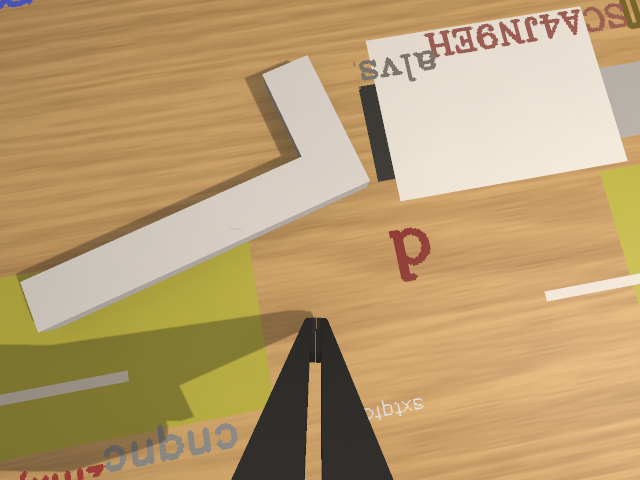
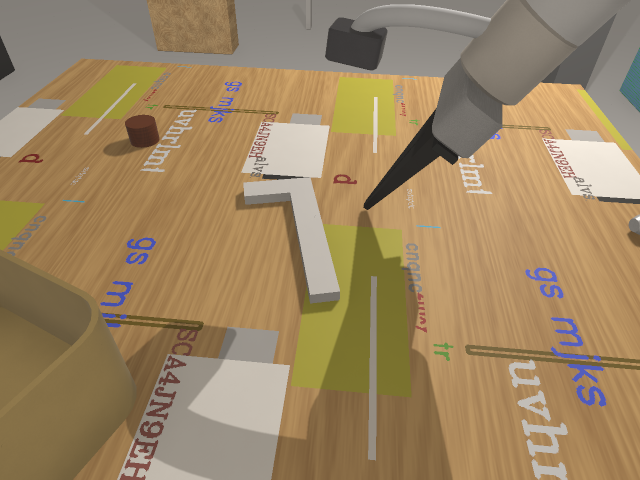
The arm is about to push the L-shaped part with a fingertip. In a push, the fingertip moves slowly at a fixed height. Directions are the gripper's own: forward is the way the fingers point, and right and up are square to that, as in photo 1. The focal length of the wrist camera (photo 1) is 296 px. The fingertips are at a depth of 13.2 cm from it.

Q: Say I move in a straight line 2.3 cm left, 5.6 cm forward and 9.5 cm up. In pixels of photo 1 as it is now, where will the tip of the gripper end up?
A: (272, 88)

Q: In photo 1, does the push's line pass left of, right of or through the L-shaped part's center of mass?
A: Right of it

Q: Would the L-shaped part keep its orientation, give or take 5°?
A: No.
